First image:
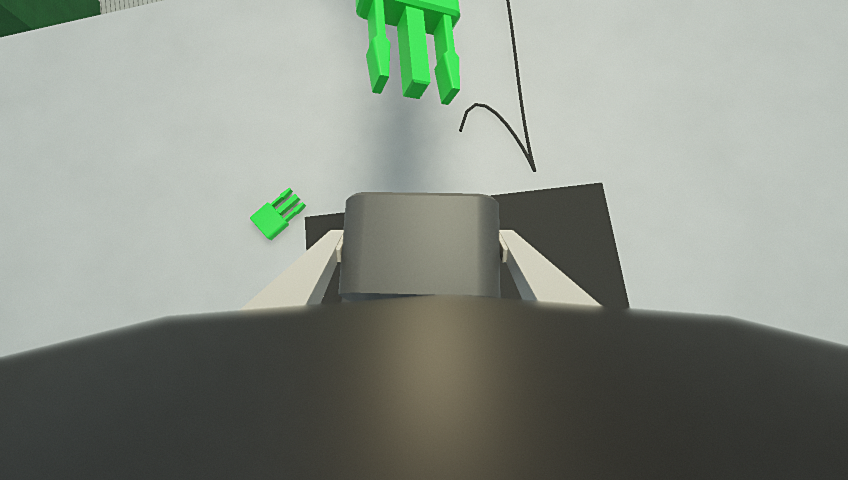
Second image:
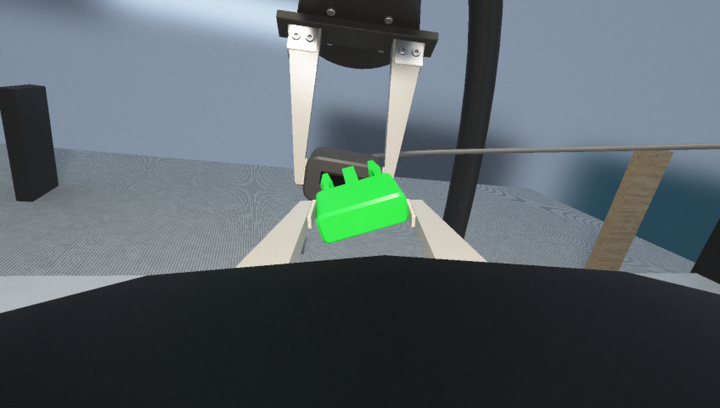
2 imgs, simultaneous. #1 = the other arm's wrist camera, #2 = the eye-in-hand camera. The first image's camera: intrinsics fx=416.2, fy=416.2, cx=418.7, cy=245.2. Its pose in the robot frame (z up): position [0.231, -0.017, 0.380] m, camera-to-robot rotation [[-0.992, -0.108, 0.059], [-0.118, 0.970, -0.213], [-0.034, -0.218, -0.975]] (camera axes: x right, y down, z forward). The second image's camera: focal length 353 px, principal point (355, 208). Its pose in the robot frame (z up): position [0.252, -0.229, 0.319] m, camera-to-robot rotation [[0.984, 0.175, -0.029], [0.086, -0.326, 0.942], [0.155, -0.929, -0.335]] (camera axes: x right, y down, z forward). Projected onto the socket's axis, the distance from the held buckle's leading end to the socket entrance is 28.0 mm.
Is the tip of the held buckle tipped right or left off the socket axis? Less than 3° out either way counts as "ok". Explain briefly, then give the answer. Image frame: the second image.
Tip at (349, 175)
30 mm back along its center line: (357, 200)
If it were straight, that would be at (347, 198)
The difference has a component of 9.9 px right
At about 2.81 px/mm, that's 9.9 / 2.81 = 3.5 mm
Its back end leans asin(3.5 / 30) = 7° that way, so its tip points left
So: left
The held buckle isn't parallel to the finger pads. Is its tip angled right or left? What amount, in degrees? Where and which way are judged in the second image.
left, 7°
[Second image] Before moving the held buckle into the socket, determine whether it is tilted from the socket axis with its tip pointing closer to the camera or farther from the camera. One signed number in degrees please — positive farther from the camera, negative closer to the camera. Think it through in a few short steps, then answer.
Tip at (349, 175)
30 mm back along its center line: (357, 200)
If it were straight, that would be at (347, 198)
The difference has a component of 1.0 px farther from the camera
At about 2.65 px/mm, that's 1.0 / 2.65 = 0.4 mm
Its back end leans asin(0.4 / 30) = 1° that way, so its tip points closer to the camera
So: -1
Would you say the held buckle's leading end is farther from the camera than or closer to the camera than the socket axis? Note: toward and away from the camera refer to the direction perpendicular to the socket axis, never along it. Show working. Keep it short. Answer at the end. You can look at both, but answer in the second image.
The second image: tip at (349, 175), socket at (344, 182)
The first image: tip at (416, 90), socket at (420, 205)
Let g be the gap along the axis, d the offset away from the second image's camera, and s the offset to the right in the second image
s ≈ 2.1 mm
In the second image it looks -3.3 mm out along the axis: 0.29 g + 0.96 d - 0.02 s = -3.3
In the first image it looks 30.4 mm out along the axis: 0.94 g - 0.33 d = 30.4
Solving: g = 28.2 mm, d = -11.9 mm
So: closer
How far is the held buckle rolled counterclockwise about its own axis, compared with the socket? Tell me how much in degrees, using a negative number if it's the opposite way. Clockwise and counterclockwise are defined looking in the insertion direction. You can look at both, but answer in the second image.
24
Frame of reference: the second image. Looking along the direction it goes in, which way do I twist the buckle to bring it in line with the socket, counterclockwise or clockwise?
Twist it 24° clockwise.
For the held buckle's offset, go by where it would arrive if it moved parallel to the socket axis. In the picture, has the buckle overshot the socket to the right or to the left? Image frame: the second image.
It has overshot to the right.
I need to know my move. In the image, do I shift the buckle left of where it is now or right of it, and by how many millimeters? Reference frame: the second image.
Left of it, 2.1 mm
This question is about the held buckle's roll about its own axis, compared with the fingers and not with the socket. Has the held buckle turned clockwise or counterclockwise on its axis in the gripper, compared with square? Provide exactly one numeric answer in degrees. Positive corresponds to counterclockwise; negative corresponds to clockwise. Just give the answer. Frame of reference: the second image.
14
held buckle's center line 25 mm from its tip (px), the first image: (409, 13)
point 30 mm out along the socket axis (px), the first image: (423, 109)
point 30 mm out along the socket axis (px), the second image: (342, 202)
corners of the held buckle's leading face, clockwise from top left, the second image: (322, 174), (372, 159), (376, 176), (327, 190)
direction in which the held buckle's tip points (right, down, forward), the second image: [-0.11, -0.38, 0.92]
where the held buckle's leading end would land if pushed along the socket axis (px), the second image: (350, 160)
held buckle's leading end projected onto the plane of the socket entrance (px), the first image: (412, 189)
